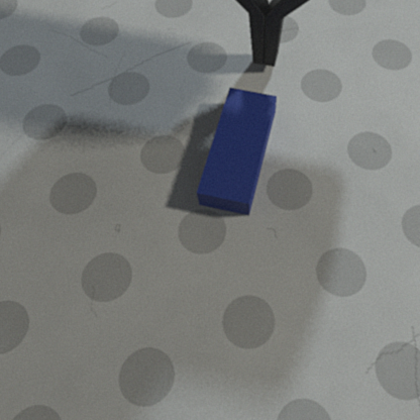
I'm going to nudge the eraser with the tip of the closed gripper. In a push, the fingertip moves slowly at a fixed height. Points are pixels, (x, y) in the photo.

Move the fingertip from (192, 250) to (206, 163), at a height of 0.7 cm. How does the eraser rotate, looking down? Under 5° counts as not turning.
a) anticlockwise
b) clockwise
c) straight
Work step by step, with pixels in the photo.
In the photo, it goes mostly up.
The center of mass is at (239, 149).
The push's line passes left of the center of mass.
Pushing up, left of the center of mass, turns it clockwise.
Answer: b
